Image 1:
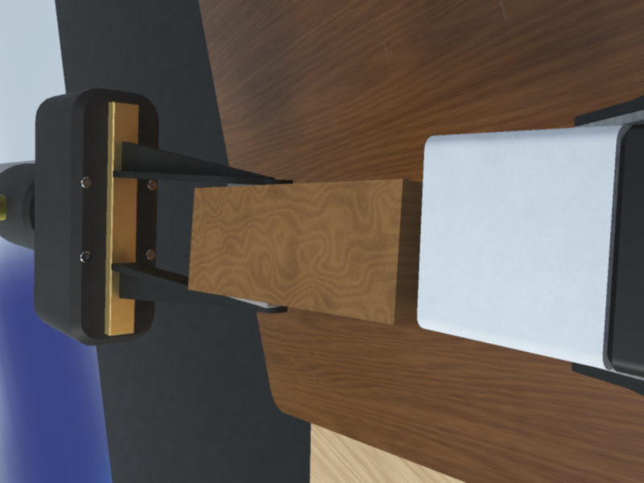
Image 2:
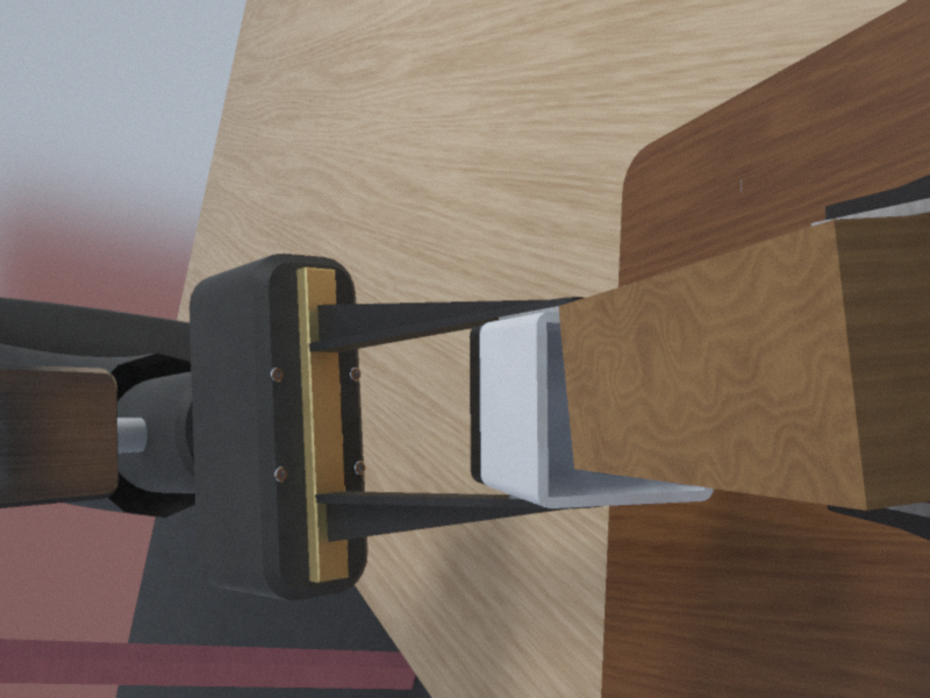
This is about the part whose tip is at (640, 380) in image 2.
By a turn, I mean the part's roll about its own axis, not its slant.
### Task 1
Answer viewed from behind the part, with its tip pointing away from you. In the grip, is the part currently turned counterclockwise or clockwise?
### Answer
counterclockwise
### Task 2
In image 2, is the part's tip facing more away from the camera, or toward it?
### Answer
away
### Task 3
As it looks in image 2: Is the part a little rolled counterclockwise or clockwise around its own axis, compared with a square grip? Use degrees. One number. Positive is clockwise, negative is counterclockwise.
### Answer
-4.6
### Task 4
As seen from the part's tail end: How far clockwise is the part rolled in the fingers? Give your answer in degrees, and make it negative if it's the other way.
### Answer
-4.6
